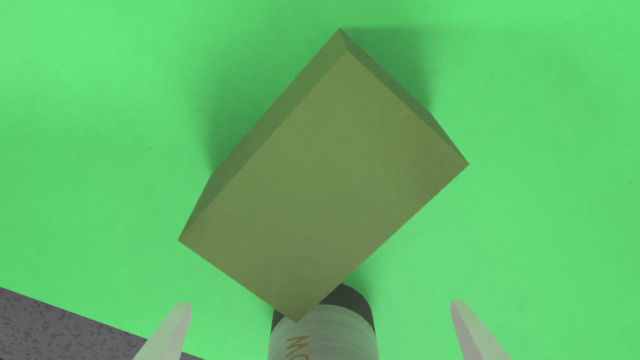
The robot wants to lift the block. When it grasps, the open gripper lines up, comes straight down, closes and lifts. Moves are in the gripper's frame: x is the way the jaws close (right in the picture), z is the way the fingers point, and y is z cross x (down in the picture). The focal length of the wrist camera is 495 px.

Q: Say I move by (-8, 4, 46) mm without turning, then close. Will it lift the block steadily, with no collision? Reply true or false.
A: false

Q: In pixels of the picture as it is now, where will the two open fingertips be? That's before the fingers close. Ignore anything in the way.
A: (200, 229) and (390, 228)

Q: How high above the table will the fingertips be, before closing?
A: 15 mm

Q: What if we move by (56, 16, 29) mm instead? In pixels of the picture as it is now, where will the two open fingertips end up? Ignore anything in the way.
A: (397, 289) and (601, 287)

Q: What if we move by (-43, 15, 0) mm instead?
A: (31, 354) and (278, 353)

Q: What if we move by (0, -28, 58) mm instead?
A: (223, 127) and (415, 126)

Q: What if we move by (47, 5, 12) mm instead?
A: (376, 292) and (610, 290)

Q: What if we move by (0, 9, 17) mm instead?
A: (208, 294) and (433, 292)

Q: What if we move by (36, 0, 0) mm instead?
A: (337, 306) and (596, 304)

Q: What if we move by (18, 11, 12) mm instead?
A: (270, 311) and (500, 310)
